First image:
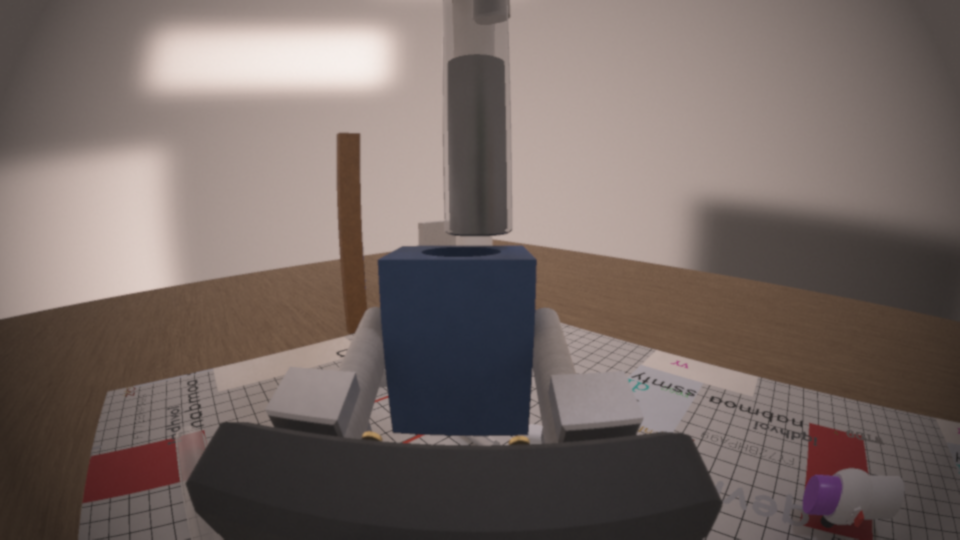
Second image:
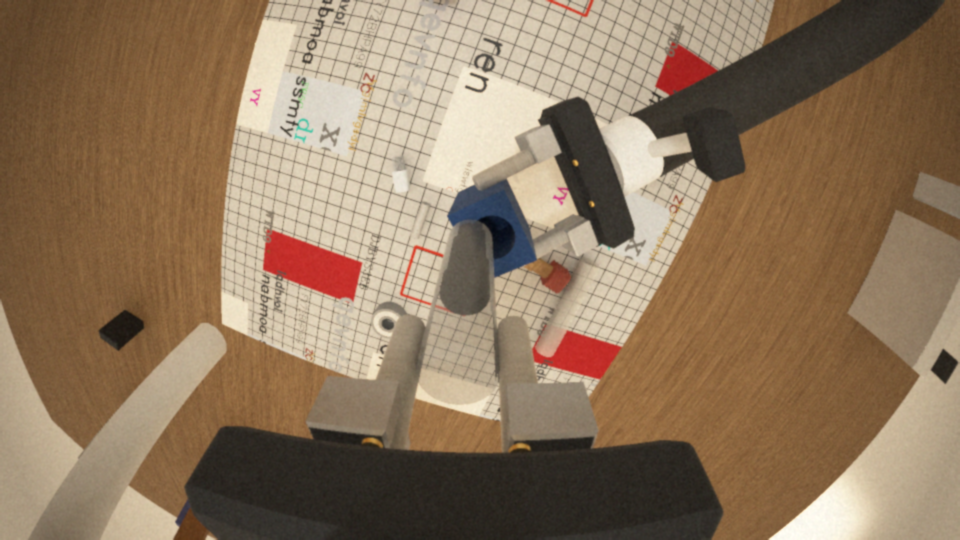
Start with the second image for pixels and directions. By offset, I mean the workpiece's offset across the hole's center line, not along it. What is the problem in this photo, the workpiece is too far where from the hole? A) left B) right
A
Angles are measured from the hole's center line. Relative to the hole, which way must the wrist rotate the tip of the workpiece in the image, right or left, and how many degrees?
Right, 2 degrees
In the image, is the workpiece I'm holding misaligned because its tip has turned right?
No
